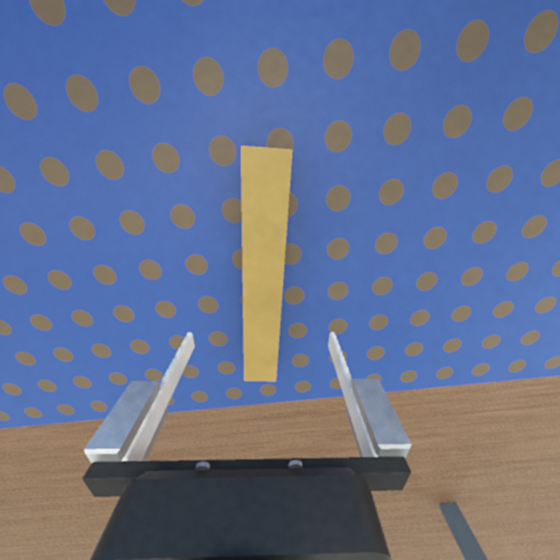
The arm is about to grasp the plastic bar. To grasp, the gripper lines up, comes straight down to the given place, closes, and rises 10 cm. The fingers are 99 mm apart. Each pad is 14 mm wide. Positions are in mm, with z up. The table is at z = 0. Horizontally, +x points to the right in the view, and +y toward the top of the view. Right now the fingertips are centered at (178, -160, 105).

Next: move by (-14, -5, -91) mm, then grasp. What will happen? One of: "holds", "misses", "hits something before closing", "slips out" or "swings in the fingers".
holds

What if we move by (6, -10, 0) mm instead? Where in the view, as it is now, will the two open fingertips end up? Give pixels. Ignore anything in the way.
(204, 350) and (335, 349)

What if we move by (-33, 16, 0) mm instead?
(141, 322) and (283, 321)

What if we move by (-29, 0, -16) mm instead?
(163, 326) and (288, 325)

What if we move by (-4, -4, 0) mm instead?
(189, 343) and (323, 343)
